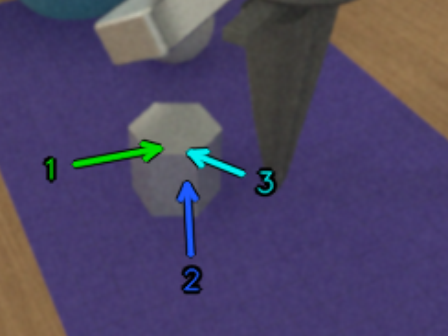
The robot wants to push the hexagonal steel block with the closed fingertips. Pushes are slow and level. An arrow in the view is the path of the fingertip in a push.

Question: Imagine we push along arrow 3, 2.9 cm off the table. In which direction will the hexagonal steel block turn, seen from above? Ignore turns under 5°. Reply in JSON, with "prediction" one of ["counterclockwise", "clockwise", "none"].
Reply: {"prediction": "none"}
